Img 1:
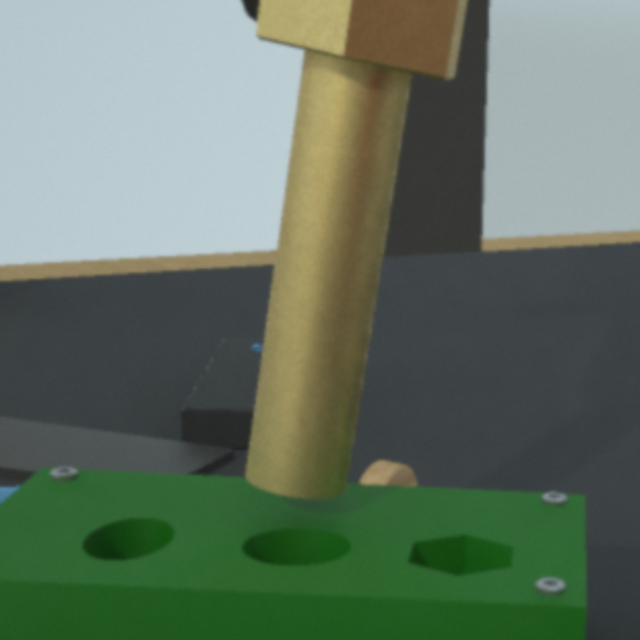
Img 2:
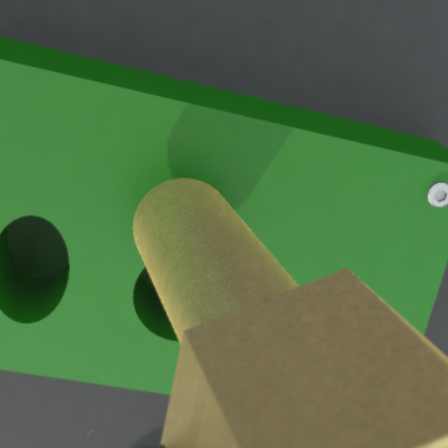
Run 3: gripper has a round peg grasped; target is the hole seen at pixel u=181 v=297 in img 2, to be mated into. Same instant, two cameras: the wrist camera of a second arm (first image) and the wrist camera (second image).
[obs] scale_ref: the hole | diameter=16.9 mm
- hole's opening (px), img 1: (296, 546)
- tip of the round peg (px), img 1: (296, 482)
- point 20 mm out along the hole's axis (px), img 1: (295, 424)
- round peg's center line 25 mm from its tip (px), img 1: (318, 336)
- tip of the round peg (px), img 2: (183, 227)
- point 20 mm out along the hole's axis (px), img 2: (185, 343)
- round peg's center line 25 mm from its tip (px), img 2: (214, 277)
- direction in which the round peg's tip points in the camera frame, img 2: [-0.31, -0.40, 0.86]
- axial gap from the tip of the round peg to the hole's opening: 5.9 mm
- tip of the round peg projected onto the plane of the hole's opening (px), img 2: (182, 217)
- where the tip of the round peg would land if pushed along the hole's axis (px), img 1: (296, 515)
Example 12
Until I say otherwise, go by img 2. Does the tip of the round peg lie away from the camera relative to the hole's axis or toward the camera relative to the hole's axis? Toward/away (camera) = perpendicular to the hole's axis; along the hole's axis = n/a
toward
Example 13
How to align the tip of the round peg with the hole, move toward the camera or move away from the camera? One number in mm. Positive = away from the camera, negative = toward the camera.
+14.6
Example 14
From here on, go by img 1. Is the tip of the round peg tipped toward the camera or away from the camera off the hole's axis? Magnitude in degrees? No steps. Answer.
toward, 1°
